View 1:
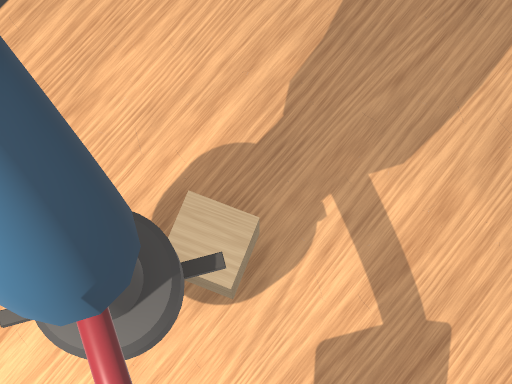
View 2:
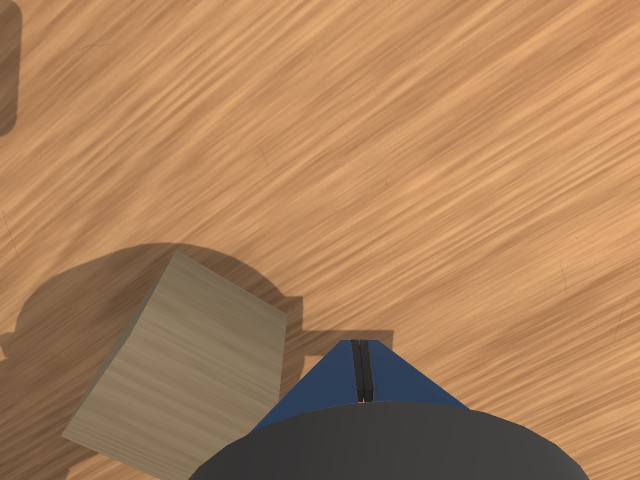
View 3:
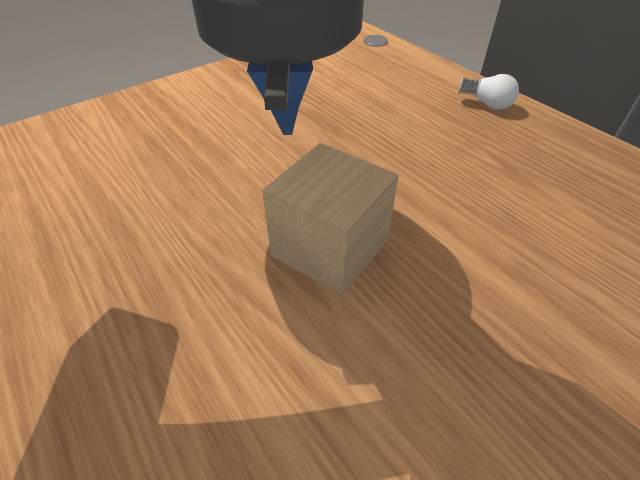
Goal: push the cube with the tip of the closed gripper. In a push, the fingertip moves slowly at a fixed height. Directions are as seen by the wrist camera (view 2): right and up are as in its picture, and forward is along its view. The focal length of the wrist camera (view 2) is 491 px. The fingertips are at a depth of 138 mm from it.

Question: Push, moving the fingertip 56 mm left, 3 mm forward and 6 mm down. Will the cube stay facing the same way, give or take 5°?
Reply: No

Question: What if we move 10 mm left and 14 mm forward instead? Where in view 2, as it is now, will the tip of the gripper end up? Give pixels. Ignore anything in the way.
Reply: [322, 335]
